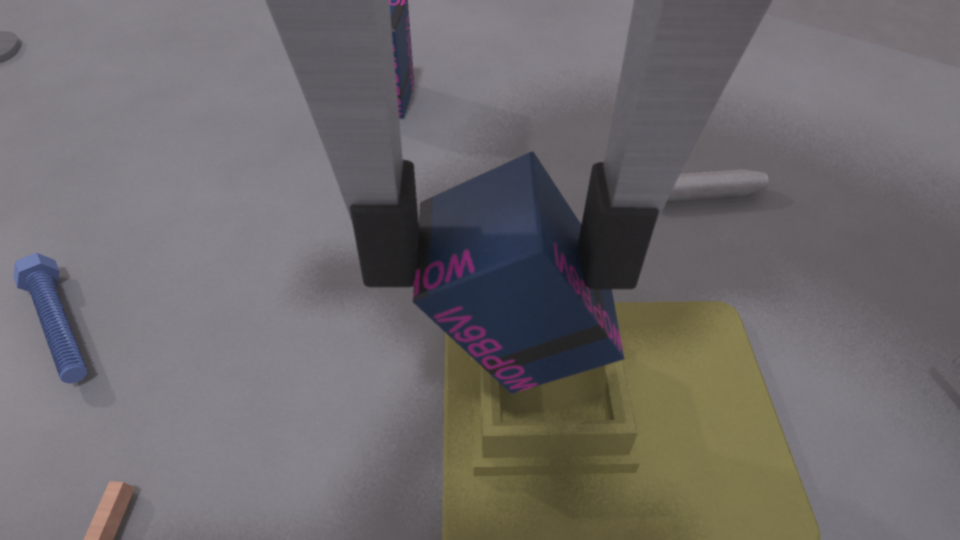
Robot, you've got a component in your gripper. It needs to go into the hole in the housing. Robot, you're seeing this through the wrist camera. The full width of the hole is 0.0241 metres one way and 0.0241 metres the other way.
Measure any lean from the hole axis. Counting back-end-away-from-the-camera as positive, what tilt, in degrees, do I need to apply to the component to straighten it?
8 degrees
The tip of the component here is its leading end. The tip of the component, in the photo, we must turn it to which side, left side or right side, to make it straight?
left
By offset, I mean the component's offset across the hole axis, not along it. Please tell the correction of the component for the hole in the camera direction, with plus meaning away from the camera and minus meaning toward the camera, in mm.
+1 mm
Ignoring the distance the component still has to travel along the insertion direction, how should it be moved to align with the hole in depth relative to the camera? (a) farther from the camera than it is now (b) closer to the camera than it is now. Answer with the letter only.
a
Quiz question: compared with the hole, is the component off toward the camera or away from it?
Toward it
